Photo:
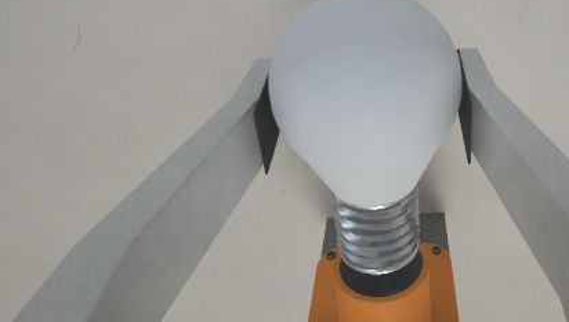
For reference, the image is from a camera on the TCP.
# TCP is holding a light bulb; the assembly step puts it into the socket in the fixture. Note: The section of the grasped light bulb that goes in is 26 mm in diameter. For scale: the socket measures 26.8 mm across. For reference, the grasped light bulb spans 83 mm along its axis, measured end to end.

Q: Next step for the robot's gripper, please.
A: It's lined up and straight, so push it straight in.

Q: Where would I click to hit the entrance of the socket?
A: (381, 263)

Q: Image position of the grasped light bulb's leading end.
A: (379, 245)

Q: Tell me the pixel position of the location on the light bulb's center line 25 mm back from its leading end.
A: (374, 180)

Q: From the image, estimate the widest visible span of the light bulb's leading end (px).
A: 75

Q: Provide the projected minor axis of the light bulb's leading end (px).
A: 54

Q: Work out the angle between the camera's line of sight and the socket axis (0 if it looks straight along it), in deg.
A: 45

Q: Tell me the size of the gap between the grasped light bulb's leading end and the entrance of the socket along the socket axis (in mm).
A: 7.7

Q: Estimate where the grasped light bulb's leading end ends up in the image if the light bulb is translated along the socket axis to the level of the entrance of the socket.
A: (380, 263)

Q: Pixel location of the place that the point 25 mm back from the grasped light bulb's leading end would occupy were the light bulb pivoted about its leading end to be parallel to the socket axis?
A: (374, 180)
